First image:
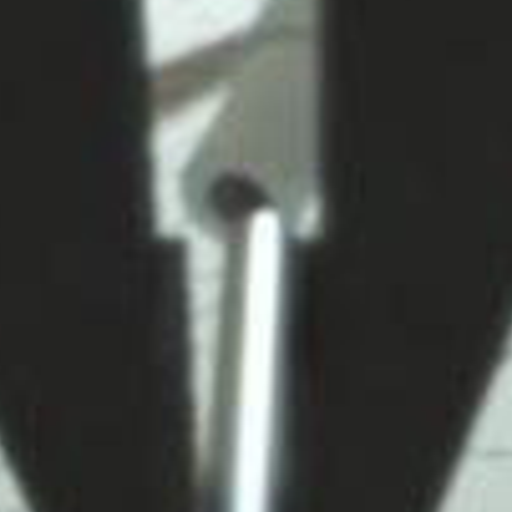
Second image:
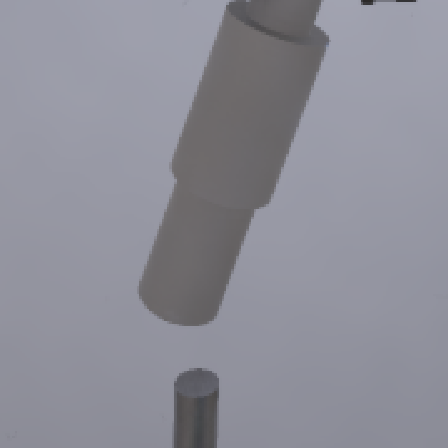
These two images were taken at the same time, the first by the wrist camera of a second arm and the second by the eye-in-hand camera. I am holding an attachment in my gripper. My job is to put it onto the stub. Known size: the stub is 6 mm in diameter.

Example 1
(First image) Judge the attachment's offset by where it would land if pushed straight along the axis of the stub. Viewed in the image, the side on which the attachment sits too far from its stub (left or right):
Left
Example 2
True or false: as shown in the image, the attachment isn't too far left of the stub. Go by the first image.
False
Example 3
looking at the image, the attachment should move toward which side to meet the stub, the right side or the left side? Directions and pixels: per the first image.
the right side
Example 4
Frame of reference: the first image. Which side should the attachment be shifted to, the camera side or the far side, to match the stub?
The camera side, 2.5 mm.
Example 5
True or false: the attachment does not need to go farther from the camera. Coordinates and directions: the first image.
True
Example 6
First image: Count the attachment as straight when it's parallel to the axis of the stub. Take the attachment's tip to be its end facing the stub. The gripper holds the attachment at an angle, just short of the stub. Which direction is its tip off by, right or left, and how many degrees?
Left, 15 degrees
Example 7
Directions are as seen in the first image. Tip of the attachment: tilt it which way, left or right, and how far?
15° to the right
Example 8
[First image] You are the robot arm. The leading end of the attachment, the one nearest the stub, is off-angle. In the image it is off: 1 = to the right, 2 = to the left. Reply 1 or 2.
2
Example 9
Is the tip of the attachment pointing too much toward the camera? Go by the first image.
No
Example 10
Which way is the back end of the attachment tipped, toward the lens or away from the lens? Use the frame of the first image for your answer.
Toward the lens
